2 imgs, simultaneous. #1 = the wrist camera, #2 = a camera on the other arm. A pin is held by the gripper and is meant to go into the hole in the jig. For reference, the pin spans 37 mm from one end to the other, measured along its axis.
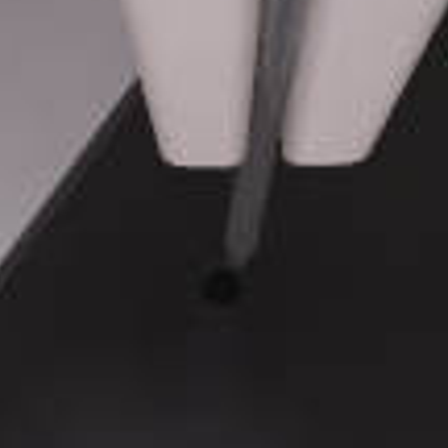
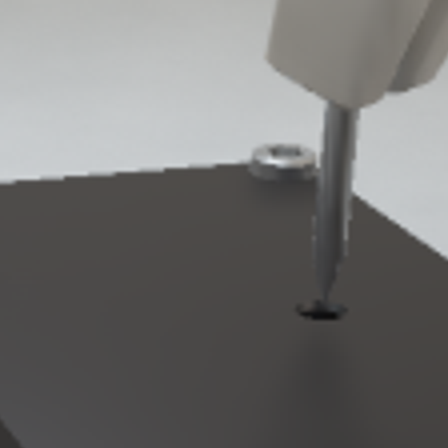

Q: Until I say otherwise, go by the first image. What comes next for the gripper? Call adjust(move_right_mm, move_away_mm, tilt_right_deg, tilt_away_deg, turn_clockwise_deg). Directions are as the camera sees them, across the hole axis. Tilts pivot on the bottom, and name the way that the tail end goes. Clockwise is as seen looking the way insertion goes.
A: adjust(-0.7, -0.8, 2, 0, 0)
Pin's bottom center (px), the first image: [235, 268]
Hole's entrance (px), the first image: [224, 282]
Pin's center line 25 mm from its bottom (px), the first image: [276, 52]
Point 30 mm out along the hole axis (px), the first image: [289, 17]
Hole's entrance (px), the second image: [321, 310]
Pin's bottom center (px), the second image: [323, 300]
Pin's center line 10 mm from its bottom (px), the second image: [335, 176]
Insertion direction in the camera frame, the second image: [-0.03, 0.91, 0.41]
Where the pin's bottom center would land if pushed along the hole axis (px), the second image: [322, 315]
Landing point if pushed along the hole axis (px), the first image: [234, 275]

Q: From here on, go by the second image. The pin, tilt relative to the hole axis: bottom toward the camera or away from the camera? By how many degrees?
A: Toward, 2 deg

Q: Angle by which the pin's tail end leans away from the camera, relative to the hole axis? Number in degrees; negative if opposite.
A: 2
